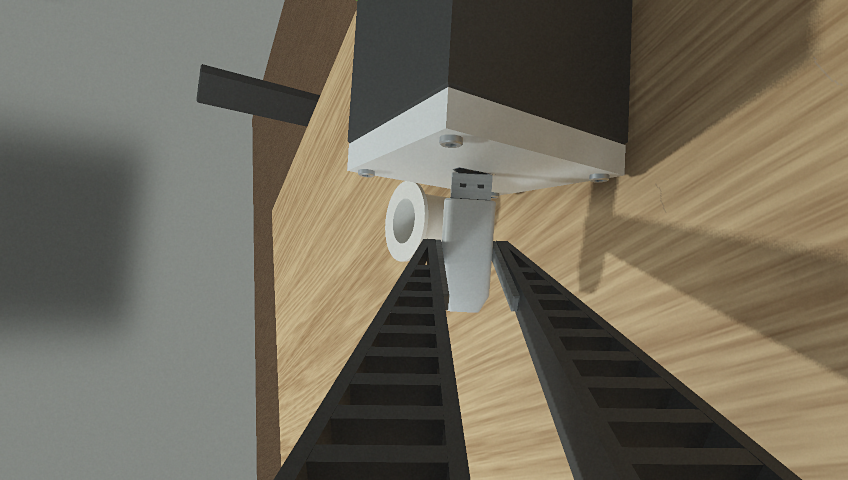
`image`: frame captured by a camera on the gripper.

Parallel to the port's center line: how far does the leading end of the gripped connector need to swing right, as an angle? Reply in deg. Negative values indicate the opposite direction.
-1
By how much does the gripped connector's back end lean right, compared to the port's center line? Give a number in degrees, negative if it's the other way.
-1
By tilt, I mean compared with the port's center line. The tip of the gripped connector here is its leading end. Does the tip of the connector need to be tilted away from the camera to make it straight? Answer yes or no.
yes
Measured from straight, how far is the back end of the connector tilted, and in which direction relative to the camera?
8°, away from the camera
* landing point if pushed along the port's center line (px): [471, 172]
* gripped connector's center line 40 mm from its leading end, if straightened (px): [465, 288]
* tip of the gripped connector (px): [471, 173]
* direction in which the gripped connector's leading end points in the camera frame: [0.06, -1.00, -0.08]
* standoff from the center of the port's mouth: 0.4 mm
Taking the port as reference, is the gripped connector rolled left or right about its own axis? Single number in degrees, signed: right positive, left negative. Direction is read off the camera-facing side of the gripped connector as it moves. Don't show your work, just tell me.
-29
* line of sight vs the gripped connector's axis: 85°
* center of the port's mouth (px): [472, 172]
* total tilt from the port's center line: 8°
